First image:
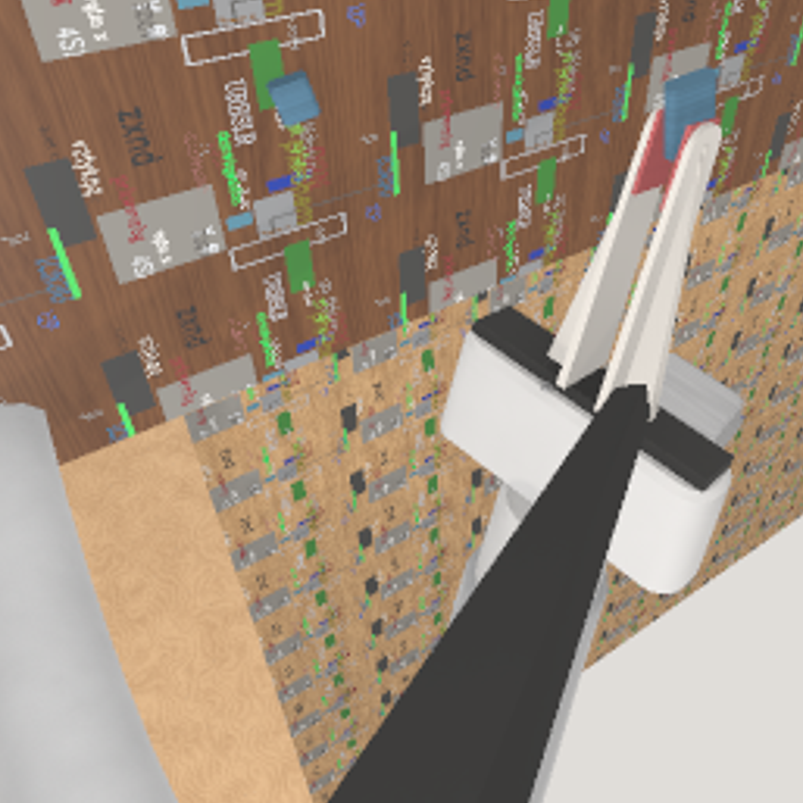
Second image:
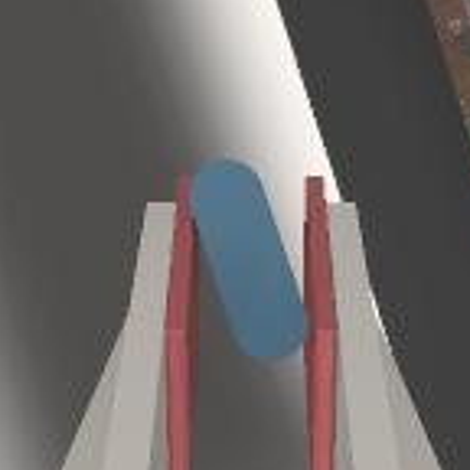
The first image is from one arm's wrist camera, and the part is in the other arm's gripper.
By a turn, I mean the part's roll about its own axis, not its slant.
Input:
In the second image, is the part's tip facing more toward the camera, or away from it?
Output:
Away
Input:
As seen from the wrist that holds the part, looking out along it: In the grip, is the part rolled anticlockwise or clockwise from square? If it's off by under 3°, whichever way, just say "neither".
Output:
Anticlockwise
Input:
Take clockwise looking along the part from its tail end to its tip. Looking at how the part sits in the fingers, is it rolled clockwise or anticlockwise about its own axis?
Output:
Anticlockwise
